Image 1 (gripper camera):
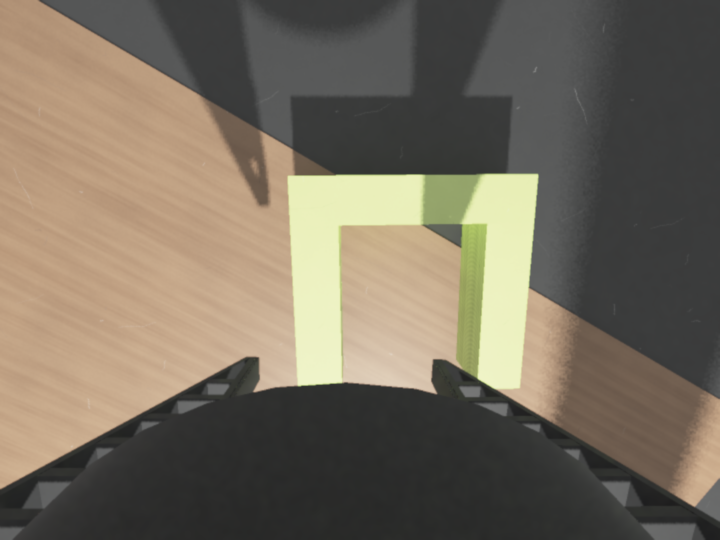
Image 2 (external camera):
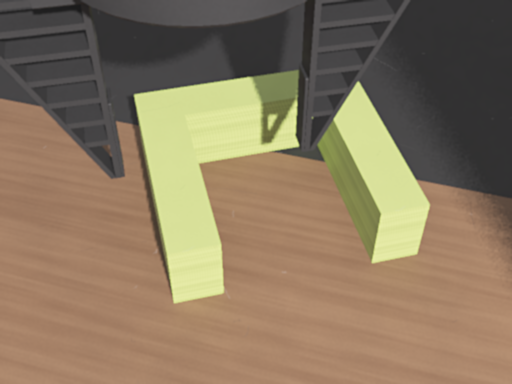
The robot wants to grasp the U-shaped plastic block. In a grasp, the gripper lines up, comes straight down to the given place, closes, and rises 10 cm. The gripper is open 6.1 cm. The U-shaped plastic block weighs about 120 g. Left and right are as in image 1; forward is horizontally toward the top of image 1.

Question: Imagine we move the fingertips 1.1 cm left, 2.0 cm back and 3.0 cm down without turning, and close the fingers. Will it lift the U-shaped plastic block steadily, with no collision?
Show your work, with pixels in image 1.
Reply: Open fingertips: (256, 378) and (390, 379)
Their height above the table: 2.0 cm
Way in: clear.
The fingers overlap it by 0.9 cm from their tips.
Width at the pads: 1.8 cm
Once gripped, the pads press on it head-on.
Weight: about 120 g
Center of mass: (406, 263), 6.5 cm horizontally from the middle of where it's gripped
The pads can hold that.
Answer: Yes.

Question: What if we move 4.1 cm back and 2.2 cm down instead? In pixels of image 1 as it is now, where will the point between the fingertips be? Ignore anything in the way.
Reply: (347, 429)

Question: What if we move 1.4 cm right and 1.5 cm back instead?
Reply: (385, 407)

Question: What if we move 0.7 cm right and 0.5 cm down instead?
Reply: (365, 362)

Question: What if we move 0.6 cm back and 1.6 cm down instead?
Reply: (347, 363)

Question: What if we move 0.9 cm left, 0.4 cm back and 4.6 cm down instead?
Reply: (329, 331)
